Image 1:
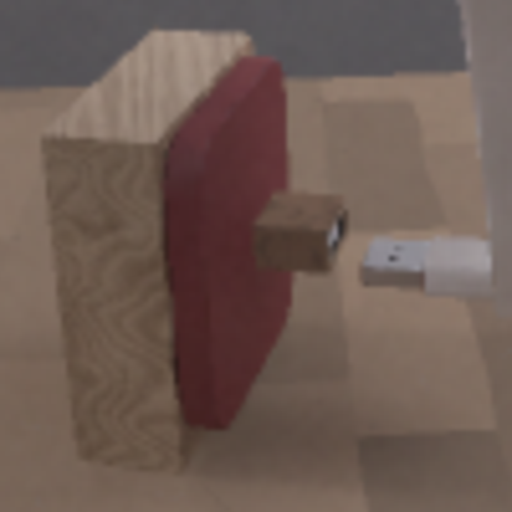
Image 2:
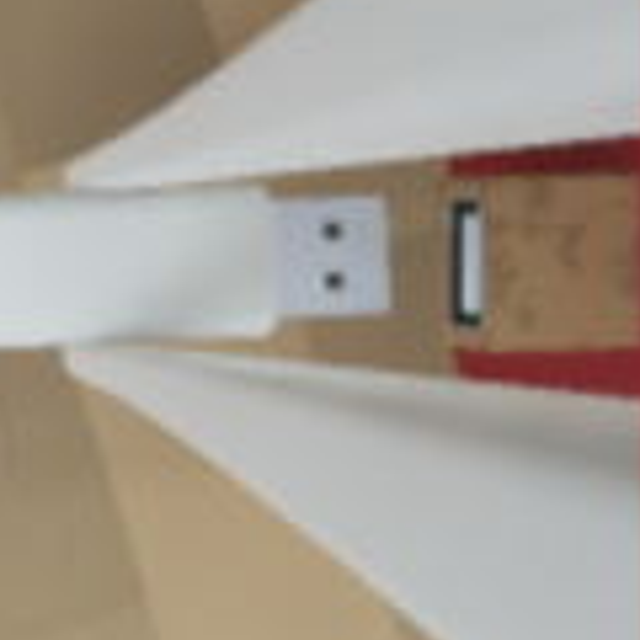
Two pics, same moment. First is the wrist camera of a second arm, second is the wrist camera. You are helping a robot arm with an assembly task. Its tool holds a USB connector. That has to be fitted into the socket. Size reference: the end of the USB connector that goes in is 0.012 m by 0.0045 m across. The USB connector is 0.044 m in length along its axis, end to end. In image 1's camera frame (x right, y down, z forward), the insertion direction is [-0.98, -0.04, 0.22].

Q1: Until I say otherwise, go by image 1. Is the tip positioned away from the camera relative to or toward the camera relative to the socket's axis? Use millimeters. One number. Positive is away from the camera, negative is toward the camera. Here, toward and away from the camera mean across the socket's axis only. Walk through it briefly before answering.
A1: Image 1: tip at (367,261), socket at (337,234)
Image 2: tip at (378,254), socket at (464,263)
Let g be the gap along the axis, d the offset away from image 1's camera, and s the offset downward in image 1
s ≈ 4.7 mm
In image 1 it looks 6.3 mm out along the axis: 0.98 g + 0.22 d = 6.3
In image 2 it looks -1.2 mm across the axis (down is positive): 0.87 d - 0.49 s = -1.2
Solving: g = 6.1 mm, d = 1.3 mm
Answer: 1.3
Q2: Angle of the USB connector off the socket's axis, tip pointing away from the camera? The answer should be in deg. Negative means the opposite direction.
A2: -1
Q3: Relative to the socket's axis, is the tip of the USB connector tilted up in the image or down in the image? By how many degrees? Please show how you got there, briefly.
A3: Tip at (367,261)
20 mm back along its center line: (468,268)
If it were straight, that would be at (468,269)
The difference has a component of 0.5 px up in the image
At about 5.12 px/mm, that's 0.5 / 5.12 = 0.1 mm
Its rear end leans asin(0.1 / 20) = 0° that way
Answer: 0°
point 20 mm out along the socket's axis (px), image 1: (437,242)
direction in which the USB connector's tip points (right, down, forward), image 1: [-0.98, -0.04, 0.20]
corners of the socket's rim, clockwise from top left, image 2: (449,201), (478,200), (481,327), (451,324)
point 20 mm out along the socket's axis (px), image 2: (265,268)
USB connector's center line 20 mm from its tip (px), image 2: (184,262)
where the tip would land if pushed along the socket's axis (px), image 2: (437,252)
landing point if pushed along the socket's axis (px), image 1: (336,258)
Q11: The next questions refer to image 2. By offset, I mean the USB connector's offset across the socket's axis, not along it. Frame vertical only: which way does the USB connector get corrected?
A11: Toward the bottom
